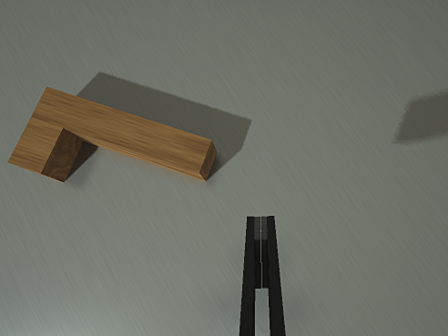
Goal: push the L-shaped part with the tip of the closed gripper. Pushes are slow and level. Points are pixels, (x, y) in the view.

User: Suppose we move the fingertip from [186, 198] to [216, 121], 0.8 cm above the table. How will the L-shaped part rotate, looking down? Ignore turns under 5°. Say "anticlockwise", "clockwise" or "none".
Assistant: anticlockwise

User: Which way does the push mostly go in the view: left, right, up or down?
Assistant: up
